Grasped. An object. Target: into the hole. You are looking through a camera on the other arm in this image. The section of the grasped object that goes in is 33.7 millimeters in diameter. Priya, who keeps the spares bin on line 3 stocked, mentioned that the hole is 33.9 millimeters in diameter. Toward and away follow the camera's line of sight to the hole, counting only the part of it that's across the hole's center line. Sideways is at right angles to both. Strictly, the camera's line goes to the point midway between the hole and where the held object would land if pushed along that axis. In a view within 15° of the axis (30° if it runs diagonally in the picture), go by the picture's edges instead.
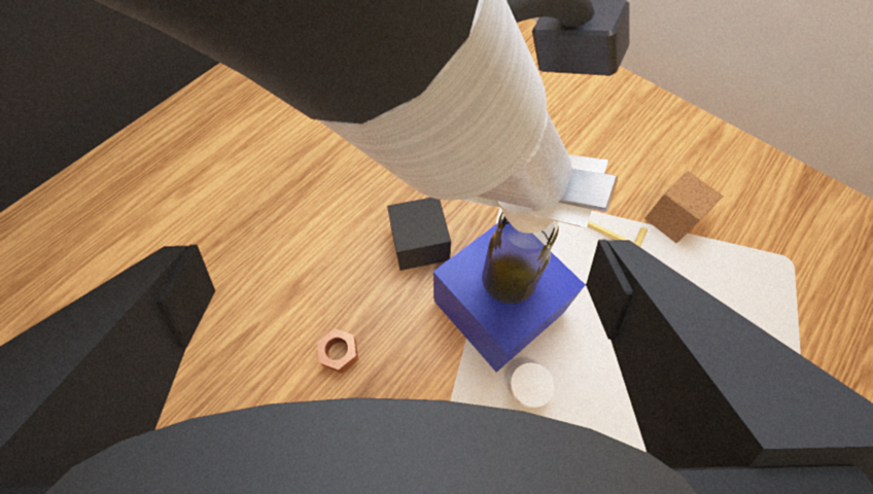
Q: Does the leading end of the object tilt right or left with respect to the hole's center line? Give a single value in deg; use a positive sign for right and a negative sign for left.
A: 19
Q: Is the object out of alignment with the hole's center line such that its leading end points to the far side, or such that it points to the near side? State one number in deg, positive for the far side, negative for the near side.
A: -2
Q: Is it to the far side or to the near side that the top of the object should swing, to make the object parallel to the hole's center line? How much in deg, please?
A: 2° to the near side
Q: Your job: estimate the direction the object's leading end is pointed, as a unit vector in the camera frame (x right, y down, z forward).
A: [0.29, 0.57, 0.77]
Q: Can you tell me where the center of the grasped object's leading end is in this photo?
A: x=532, y=215
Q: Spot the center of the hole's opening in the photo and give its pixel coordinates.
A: x=528, y=225
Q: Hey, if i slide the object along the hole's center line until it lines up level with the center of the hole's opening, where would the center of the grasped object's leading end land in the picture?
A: x=527, y=226
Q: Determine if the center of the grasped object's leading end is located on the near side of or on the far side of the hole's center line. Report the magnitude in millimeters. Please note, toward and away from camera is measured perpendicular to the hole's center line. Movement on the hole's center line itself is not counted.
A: 1.0 mm to the near side
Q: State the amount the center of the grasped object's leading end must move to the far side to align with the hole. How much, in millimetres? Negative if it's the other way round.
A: 1.0
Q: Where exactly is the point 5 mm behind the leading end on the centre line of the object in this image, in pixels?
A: x=530, y=210
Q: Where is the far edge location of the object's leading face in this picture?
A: x=538, y=198
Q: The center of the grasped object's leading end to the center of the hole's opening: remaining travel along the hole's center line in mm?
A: 14.8 mm
